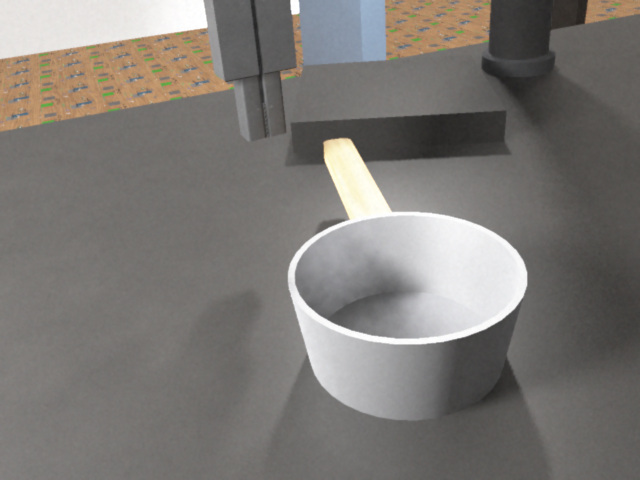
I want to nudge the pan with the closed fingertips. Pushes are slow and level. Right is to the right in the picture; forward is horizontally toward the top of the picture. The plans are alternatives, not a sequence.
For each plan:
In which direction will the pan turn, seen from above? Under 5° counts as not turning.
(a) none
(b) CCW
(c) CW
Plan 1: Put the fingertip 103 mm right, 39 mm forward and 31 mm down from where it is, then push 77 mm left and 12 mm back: b
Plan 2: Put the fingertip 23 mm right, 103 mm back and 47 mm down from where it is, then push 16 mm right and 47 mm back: b
